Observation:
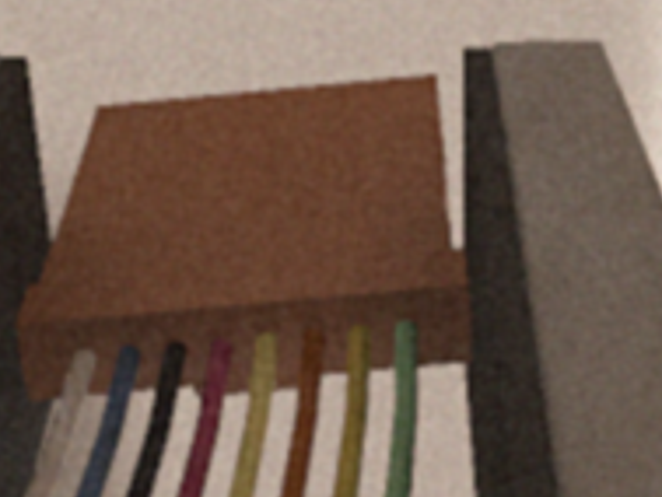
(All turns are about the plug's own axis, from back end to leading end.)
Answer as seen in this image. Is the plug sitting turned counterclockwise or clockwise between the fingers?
Counterclockwise

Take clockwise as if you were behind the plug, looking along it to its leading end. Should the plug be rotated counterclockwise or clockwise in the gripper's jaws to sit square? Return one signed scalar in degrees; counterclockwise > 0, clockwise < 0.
-5.1

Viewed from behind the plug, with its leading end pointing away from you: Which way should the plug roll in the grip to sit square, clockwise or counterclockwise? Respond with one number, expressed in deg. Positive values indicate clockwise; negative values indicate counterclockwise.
+5.1
